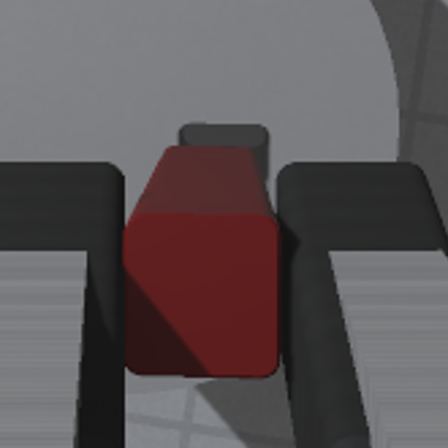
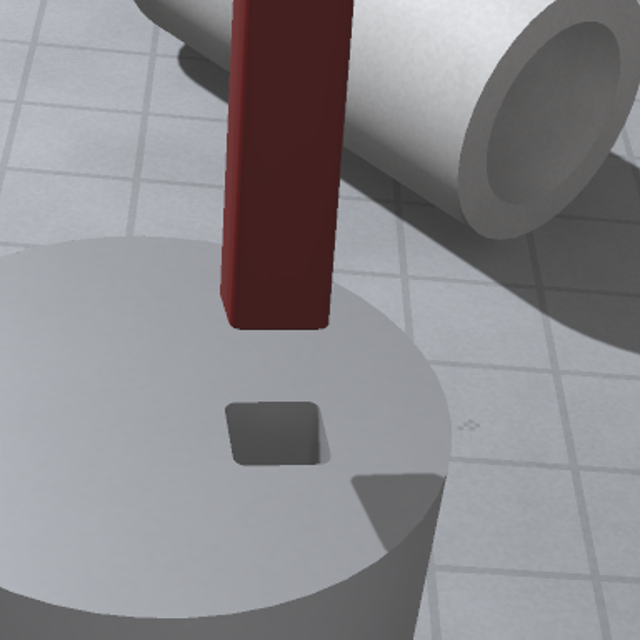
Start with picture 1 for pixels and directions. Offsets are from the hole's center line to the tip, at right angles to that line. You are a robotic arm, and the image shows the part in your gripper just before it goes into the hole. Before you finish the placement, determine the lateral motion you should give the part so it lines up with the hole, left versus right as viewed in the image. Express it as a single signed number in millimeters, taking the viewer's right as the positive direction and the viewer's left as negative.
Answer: +1.1 mm

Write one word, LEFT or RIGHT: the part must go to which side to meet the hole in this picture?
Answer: RIGHT

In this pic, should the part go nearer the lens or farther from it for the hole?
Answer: Farther

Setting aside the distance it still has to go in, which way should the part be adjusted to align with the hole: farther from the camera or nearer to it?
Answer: Farther

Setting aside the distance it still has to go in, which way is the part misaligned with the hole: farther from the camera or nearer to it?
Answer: Nearer

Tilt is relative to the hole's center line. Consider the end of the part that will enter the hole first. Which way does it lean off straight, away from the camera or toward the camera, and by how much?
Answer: Away from the camera, 13.1°
